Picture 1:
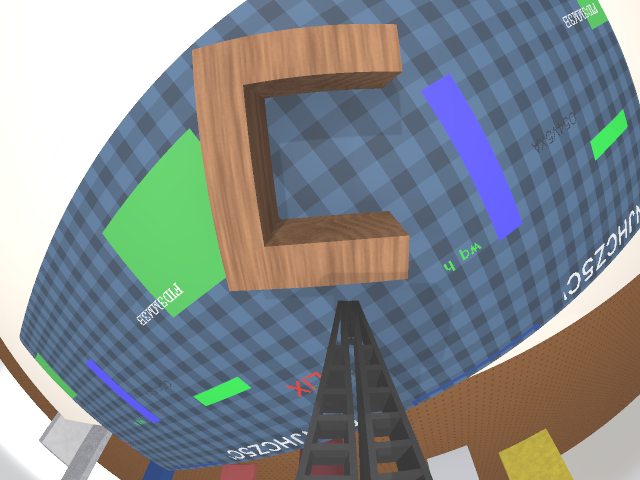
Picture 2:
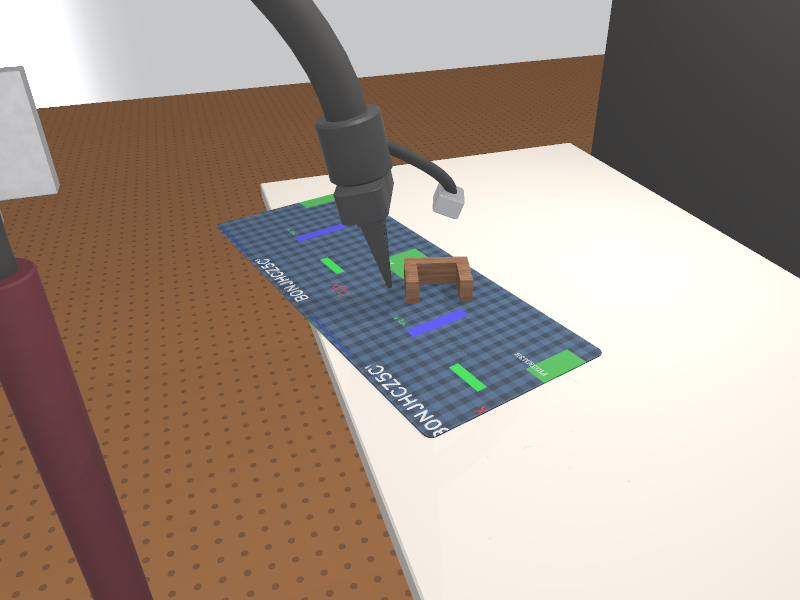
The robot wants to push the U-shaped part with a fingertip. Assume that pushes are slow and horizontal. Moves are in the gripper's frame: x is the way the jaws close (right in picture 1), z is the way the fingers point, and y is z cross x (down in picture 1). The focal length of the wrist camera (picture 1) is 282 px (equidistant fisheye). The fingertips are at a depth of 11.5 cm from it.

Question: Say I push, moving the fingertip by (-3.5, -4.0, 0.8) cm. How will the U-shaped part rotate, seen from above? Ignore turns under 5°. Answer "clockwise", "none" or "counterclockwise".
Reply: clockwise

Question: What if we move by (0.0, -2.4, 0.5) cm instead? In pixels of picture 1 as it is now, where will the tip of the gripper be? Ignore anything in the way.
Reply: (350, 251)
